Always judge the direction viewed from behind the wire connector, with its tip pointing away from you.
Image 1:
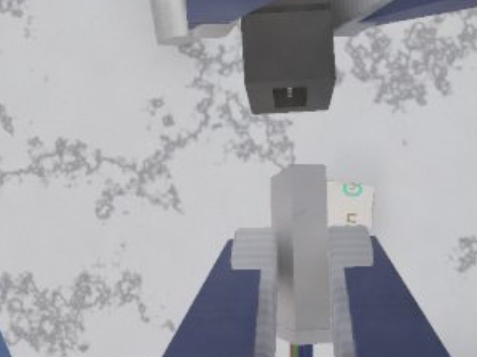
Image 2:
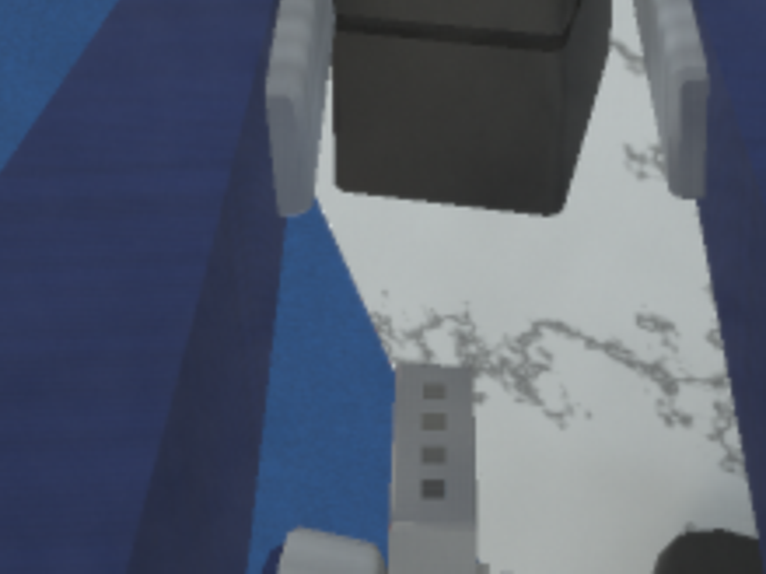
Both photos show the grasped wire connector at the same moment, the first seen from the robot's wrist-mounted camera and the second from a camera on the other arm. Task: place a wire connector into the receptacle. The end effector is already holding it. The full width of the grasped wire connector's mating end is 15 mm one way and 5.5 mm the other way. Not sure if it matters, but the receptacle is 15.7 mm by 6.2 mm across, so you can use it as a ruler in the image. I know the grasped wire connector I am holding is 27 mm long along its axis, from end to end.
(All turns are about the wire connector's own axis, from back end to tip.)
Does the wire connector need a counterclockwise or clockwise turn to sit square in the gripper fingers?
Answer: counterclockwise
